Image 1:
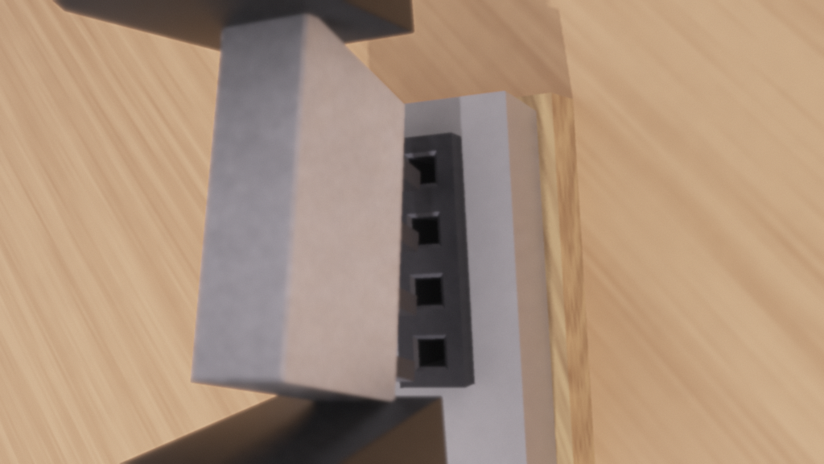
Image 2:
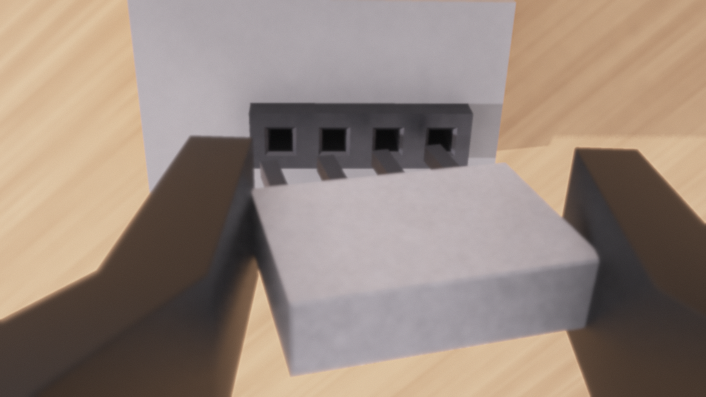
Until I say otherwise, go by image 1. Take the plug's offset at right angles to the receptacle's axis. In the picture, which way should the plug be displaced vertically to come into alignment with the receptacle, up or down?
Up
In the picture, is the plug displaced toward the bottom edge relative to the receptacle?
Yes
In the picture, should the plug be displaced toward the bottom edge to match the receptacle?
No
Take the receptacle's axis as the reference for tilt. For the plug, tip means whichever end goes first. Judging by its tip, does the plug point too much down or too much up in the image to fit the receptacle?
down
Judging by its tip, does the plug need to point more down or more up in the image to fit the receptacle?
up
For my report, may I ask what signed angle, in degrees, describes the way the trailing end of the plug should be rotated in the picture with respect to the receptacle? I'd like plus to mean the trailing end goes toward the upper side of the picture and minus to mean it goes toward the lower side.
-12°
